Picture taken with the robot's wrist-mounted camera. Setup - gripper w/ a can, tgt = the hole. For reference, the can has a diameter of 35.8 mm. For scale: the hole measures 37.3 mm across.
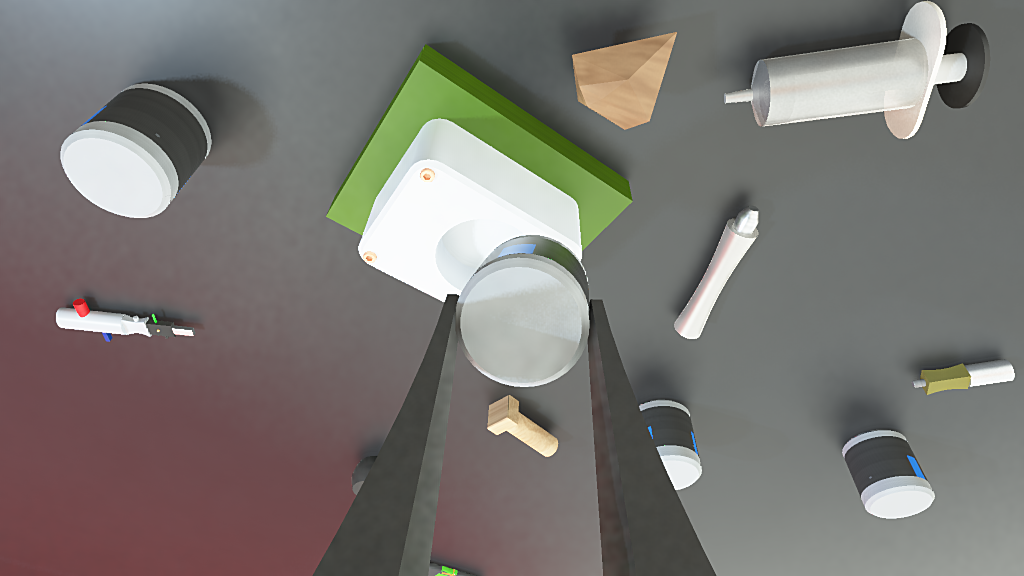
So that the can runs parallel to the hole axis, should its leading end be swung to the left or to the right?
Left
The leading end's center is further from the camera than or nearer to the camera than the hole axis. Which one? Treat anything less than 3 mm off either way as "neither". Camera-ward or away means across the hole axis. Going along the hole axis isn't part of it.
Nearer
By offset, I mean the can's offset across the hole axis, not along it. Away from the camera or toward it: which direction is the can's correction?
Away from the camera.
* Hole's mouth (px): [485, 260]
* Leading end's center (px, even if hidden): [533, 288]
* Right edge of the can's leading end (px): [582, 292]
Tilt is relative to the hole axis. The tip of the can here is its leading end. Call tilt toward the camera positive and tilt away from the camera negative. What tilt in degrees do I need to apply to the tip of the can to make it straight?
+28°
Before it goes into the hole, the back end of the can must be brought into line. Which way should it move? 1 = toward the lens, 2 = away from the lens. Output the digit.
2
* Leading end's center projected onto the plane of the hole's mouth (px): [533, 239]
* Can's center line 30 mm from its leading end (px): [523, 315]
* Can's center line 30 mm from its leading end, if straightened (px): [532, 359]
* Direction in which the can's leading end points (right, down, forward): [0.12, -0.25, 0.96]
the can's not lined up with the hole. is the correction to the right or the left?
to the left
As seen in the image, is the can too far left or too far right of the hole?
Too far right
